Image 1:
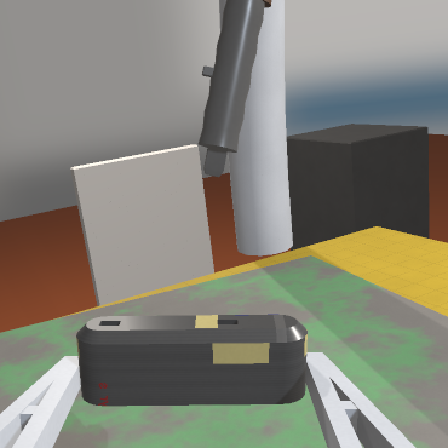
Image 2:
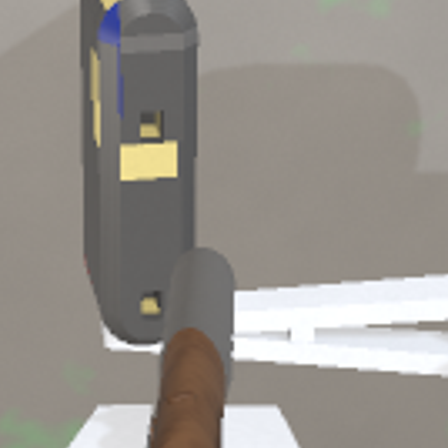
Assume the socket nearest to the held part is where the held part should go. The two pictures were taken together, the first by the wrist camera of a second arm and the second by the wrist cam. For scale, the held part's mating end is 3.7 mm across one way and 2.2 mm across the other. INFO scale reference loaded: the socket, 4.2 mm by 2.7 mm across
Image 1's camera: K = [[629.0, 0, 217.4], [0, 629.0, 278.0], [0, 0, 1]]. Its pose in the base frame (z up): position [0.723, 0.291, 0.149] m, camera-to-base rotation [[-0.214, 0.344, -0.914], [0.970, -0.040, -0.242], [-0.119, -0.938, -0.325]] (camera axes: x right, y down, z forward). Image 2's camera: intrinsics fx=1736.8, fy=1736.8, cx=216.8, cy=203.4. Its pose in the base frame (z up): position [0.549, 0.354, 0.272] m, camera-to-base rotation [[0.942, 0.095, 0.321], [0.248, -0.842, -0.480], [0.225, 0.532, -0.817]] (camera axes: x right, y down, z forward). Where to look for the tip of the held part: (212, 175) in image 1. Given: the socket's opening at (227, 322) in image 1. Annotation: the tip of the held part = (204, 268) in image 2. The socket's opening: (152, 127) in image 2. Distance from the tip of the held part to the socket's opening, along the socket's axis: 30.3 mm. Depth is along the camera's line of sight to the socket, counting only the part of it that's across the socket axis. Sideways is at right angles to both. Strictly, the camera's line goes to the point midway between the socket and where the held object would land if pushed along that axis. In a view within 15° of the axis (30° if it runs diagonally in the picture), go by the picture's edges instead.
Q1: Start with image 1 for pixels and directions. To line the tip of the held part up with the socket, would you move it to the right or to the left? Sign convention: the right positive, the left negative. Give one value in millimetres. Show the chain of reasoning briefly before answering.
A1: Leading end at (212, 175), socket at (227, 322)
Gap along the axis ≈ 30.3 mm
Pushed straight in, it lands at (214, 321)
Its miss has a component of 12.9 px to the left
Scale that way ≈ 4.83 px/mm
Offset = 12.9 / 4.83 = 2.7 mm
Answer: 2.7
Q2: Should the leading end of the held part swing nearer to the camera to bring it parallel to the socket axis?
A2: No
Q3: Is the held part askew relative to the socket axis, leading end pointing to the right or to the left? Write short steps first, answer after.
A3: Leading end at (212, 175)
30 mm back along its center line: (242, 17)
If it were straight, that would be at (209, 5)
The difference has a component of 33.6 px to the right
At about 5.49 px/mm, that's 33.6 / 5.49 = 6.1 mm
Its tail end leans asin(6.1 / 30) = 12° that way, so its leading end points to the left
Answer: Left
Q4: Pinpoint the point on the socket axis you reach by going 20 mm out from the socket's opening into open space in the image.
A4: (226, 227)
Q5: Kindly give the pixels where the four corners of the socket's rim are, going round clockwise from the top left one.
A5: (217, 319), (237, 319), (237, 324), (217, 324)
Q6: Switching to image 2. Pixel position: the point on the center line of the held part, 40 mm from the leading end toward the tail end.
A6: (191, 410)
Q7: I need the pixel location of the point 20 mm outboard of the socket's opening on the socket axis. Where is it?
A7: (186, 201)
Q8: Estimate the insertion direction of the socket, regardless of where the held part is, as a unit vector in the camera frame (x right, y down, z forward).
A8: [-0.22, -0.44, 0.87]
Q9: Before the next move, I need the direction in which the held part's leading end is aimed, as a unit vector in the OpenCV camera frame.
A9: [0.02, -0.26, 0.97]
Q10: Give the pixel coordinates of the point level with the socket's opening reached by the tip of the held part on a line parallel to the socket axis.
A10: (150, 148)
